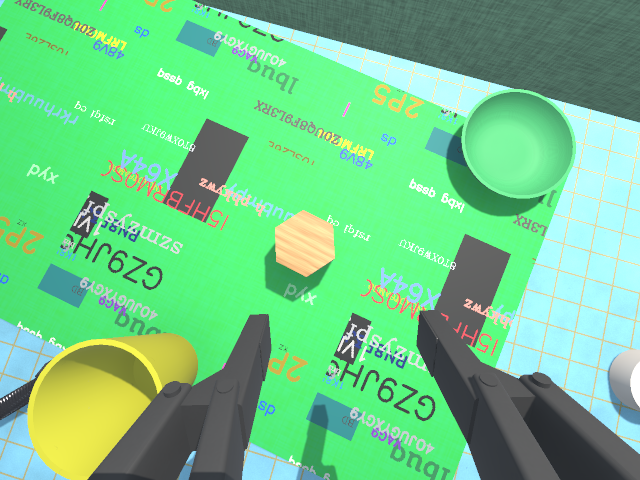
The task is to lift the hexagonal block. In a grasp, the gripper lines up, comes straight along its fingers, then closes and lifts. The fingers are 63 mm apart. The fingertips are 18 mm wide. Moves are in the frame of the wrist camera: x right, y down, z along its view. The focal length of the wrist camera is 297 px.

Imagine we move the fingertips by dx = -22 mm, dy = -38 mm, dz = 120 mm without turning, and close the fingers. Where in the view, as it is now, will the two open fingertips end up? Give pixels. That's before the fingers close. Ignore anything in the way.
(267, 241) and (343, 240)

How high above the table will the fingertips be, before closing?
29 mm

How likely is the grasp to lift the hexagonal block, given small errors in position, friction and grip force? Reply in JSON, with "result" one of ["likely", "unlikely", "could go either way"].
{"result": "likely"}

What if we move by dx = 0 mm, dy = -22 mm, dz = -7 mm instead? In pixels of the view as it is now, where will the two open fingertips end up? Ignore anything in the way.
(267, 283) and (423, 279)
